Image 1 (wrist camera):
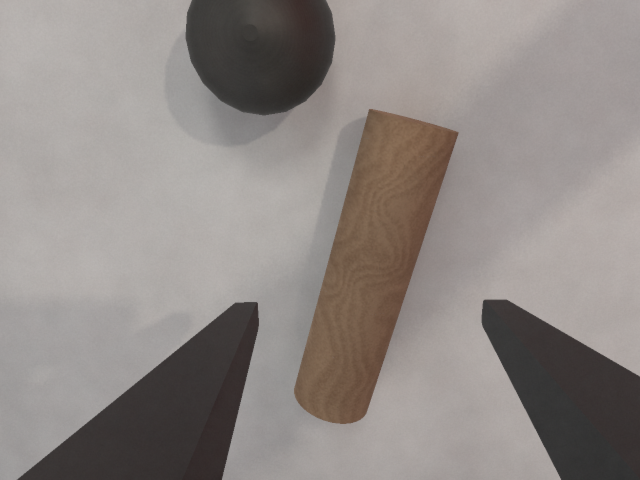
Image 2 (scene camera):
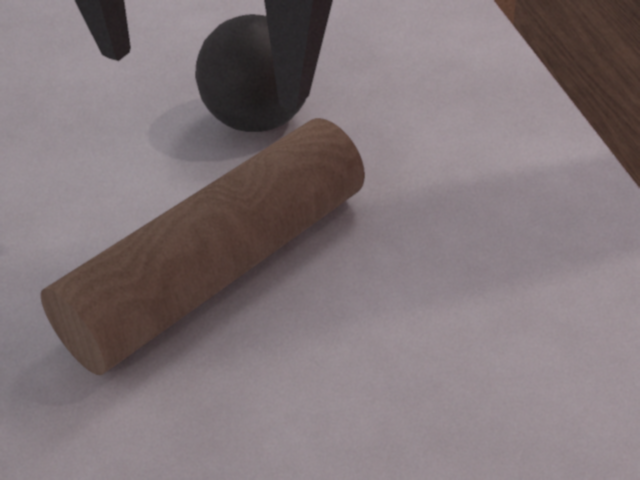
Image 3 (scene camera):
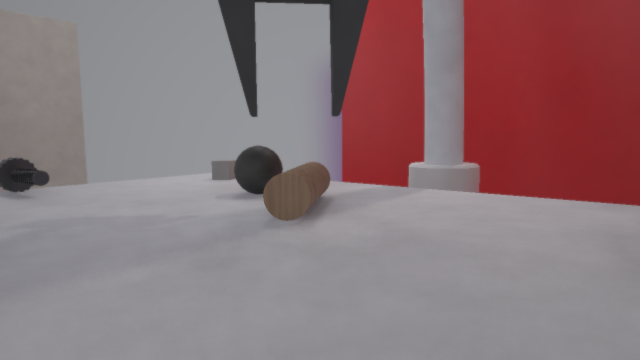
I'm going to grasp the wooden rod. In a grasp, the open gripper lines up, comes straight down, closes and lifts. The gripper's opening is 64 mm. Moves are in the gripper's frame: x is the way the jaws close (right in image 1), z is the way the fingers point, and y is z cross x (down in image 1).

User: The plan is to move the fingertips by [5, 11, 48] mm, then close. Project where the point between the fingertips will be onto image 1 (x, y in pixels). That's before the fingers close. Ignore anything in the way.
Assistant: [372, 280]

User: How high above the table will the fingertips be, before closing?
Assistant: 28 mm

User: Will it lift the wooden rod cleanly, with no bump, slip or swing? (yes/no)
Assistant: no
